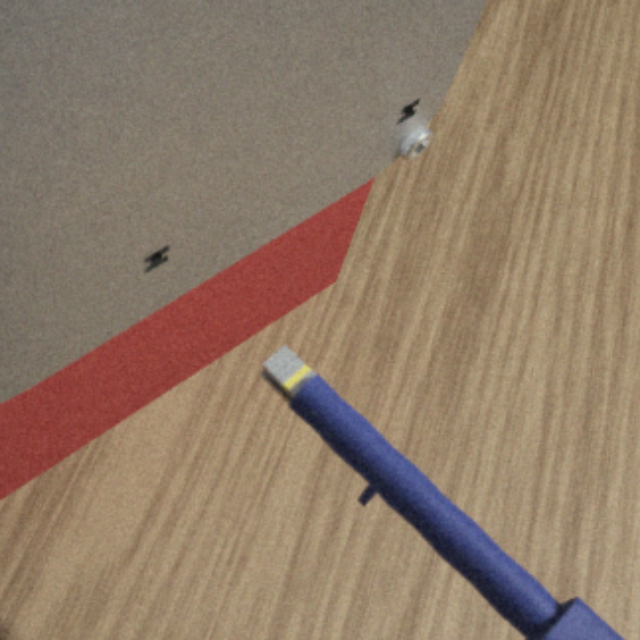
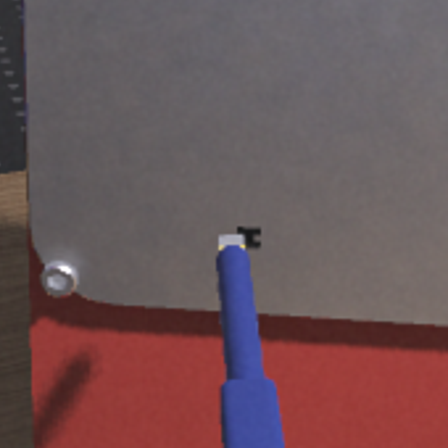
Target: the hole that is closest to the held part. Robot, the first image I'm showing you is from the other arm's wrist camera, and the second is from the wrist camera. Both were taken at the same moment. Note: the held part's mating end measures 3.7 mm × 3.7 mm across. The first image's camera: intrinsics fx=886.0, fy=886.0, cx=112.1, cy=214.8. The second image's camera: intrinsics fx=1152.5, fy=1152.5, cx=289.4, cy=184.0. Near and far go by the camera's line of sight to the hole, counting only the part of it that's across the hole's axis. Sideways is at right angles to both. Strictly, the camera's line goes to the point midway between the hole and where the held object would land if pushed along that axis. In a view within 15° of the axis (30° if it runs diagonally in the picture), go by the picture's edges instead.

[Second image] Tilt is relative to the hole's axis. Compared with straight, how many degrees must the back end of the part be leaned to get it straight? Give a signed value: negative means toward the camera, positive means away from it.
-2°
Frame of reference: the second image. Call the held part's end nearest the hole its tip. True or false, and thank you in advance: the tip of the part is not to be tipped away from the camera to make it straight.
False
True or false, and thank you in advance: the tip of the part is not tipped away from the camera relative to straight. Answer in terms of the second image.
True
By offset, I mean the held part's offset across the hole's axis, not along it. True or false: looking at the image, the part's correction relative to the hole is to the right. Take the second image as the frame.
True
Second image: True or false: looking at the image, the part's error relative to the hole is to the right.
False
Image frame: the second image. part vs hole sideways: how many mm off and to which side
2.8 mm, left
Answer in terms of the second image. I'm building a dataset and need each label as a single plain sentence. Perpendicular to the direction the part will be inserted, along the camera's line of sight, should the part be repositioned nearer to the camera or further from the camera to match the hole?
It should be repositioned further from the camera.
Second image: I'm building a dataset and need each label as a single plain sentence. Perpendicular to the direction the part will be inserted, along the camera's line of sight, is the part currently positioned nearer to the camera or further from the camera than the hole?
It is positioned nearer to the camera.
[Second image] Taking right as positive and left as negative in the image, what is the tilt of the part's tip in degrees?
-6°
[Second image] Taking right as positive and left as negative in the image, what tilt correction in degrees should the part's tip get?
6°
